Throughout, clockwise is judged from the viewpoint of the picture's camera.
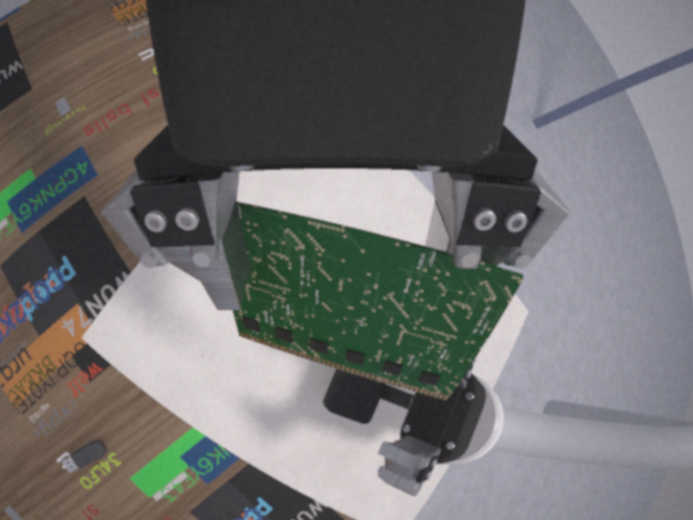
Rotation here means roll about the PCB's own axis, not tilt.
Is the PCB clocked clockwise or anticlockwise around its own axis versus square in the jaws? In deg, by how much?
clockwise, 18°
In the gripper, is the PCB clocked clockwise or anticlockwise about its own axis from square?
clockwise
